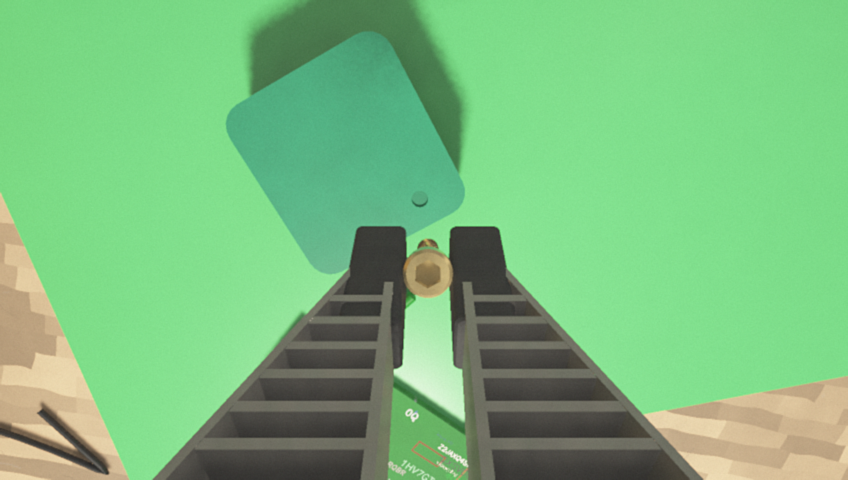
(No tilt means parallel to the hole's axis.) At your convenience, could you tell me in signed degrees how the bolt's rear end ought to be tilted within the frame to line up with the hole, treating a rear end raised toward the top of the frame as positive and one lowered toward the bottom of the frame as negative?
-11°
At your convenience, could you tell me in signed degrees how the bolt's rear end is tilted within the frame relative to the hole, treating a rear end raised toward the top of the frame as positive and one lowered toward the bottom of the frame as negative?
+11°
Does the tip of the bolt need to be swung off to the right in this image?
No.
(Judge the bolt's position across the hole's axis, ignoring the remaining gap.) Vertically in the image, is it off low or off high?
High
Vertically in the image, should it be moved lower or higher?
Lower
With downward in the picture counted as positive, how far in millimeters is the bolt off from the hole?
-1 mm
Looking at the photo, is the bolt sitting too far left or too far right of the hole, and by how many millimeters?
Too far right, 1 mm
